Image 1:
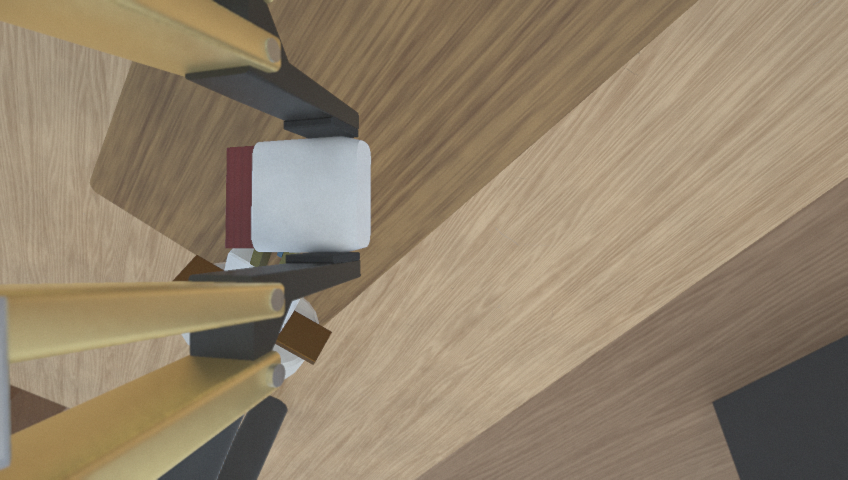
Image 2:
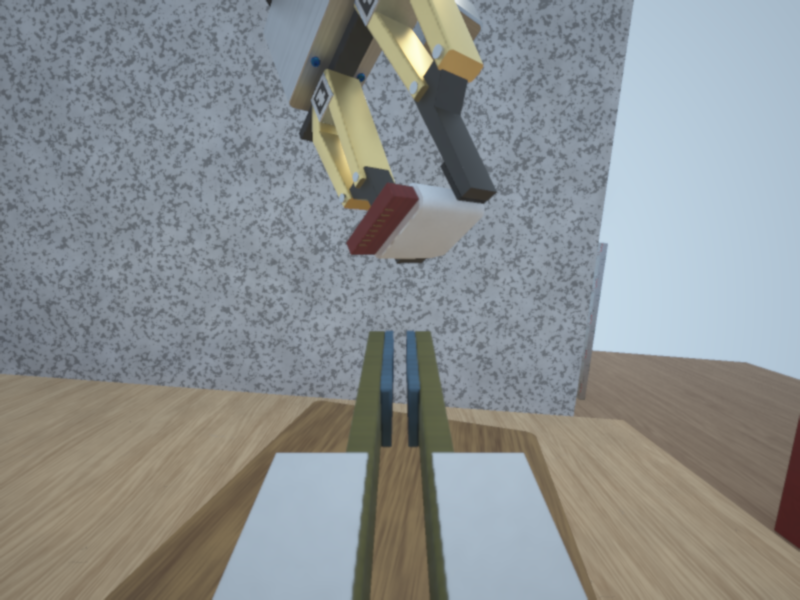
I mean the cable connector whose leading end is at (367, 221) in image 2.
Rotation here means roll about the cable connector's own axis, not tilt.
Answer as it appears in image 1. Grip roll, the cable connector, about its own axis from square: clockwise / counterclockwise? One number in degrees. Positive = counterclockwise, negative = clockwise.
-2
